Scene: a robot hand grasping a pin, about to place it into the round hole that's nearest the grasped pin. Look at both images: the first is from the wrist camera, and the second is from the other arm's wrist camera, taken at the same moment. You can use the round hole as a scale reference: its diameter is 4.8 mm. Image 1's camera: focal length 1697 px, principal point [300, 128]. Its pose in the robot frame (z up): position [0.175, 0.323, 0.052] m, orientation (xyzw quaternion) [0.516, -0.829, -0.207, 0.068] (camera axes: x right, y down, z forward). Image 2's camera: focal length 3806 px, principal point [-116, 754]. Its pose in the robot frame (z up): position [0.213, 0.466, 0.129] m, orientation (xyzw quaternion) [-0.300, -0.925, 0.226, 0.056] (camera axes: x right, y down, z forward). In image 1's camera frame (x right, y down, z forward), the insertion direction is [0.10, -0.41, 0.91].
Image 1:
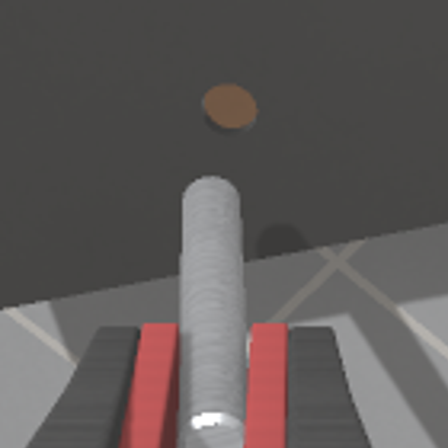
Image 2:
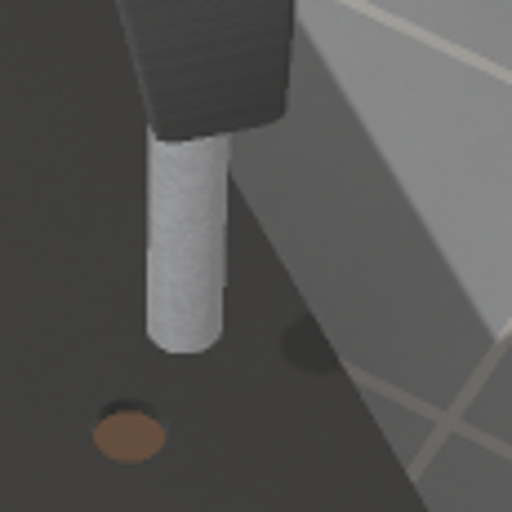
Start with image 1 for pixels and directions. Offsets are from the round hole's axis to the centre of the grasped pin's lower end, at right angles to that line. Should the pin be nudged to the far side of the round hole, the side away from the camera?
No

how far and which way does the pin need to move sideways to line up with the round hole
1.0 mm left

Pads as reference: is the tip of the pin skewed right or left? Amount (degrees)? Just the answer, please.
3° left
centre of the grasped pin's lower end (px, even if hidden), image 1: [211, 199]
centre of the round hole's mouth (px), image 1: [228, 110]
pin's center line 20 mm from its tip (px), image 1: [213, 331]
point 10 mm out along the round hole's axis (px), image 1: [211, 160]
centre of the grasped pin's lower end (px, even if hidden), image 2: [184, 331]
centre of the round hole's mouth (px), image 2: [129, 430]
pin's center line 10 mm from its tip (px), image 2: [187, 217]
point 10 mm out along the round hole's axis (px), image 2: [133, 344]
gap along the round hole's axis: 10.7 mm
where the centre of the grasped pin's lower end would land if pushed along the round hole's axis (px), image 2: [178, 423]
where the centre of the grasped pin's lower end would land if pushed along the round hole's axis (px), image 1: [229, 143]

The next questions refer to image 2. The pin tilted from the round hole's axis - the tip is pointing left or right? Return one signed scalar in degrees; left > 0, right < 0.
-2
